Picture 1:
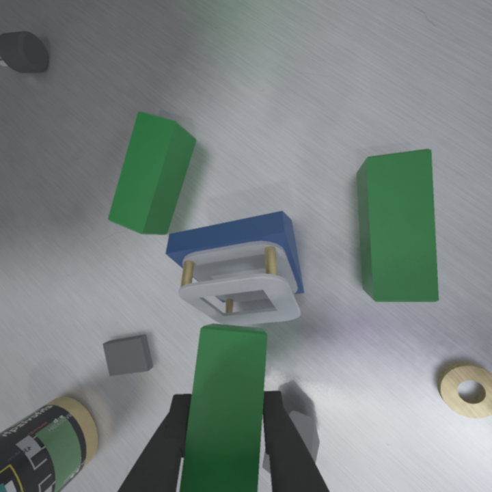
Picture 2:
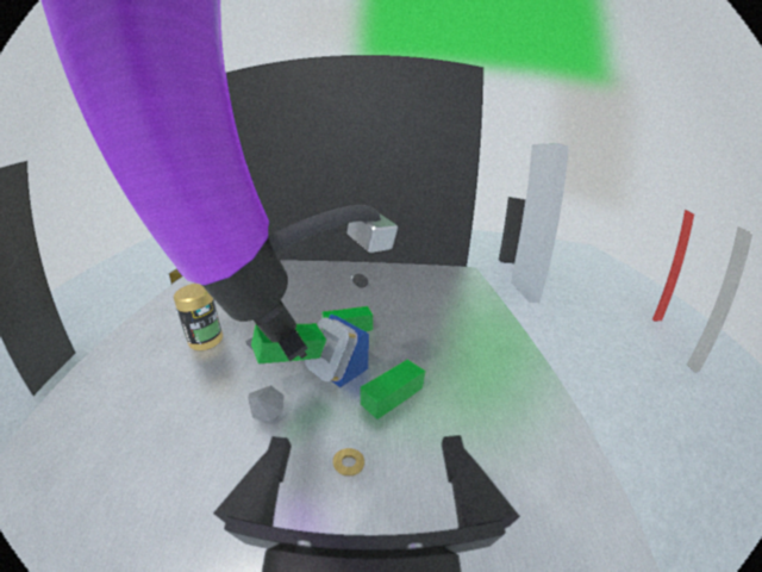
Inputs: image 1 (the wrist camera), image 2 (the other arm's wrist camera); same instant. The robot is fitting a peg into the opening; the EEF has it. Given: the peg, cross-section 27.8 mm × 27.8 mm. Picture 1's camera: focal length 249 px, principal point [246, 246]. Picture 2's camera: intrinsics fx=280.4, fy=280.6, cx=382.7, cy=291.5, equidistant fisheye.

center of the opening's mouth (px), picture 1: [240, 304]
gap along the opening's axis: 1.18 cm

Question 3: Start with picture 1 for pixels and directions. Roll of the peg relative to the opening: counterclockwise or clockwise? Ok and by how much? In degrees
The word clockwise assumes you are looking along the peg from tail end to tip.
17 degrees clockwise
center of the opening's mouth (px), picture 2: [325, 345]

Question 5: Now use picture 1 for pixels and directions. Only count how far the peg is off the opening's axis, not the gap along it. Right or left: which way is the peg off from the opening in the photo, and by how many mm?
Left, 2.2 mm
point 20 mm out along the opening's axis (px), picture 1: [240, 347]

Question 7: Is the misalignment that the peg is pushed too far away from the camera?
No

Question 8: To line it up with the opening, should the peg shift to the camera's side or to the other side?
the other side
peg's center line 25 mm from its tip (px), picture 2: [298, 342]
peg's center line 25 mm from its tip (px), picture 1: [230, 386]
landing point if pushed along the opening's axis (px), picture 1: [236, 302]
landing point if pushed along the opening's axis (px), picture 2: [326, 341]

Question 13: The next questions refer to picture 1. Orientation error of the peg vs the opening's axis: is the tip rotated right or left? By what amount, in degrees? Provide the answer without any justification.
5 degrees right
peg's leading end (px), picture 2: [318, 340]
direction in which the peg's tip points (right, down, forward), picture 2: [0.74, 0.04, 0.68]

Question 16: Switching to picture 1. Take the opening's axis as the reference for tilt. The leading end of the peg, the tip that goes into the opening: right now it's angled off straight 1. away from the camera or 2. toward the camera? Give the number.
2

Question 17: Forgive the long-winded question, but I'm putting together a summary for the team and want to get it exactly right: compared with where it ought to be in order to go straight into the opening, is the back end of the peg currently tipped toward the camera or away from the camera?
Away
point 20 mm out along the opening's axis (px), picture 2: [312, 343]
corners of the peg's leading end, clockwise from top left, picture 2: [317, 324], [327, 339], [320, 357], [311, 341]
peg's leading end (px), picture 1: [236, 327]
